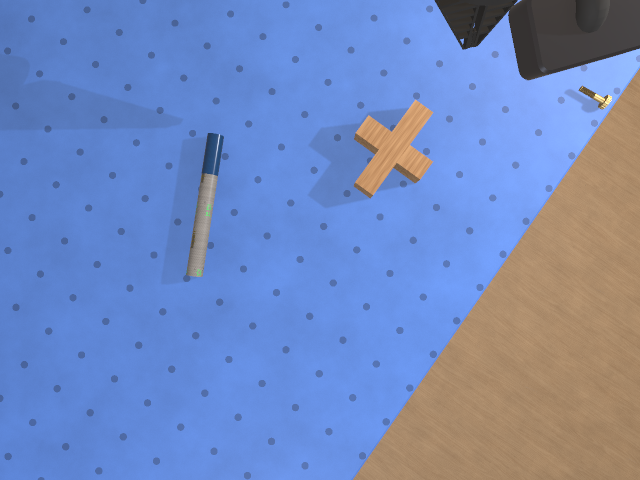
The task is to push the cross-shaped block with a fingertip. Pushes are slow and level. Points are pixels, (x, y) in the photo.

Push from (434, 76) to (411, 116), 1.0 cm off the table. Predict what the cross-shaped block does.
It slides along with almost no turn.
